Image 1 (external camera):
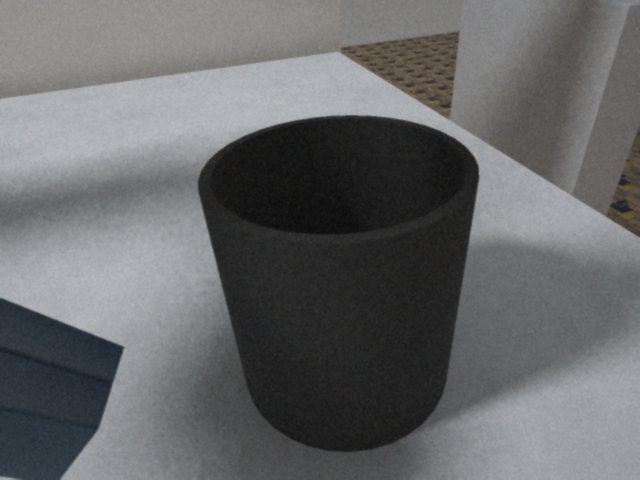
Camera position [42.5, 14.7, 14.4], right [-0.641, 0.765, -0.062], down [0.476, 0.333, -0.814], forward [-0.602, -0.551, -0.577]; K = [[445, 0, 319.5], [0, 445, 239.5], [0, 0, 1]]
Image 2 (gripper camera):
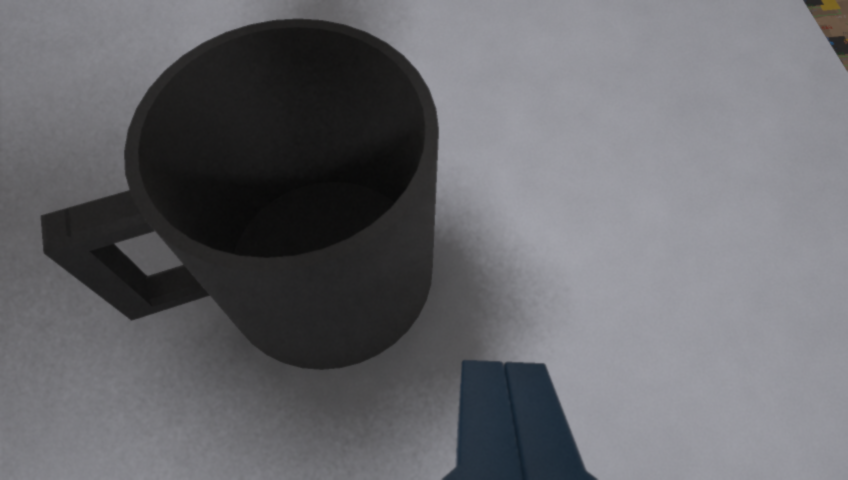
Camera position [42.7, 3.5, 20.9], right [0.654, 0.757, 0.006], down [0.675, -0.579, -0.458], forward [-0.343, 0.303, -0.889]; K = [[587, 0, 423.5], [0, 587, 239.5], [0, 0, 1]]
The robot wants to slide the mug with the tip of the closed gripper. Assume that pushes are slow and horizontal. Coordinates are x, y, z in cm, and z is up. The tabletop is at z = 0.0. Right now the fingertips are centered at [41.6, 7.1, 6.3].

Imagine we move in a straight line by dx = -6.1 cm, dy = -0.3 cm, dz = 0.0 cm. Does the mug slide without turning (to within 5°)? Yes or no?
Yes
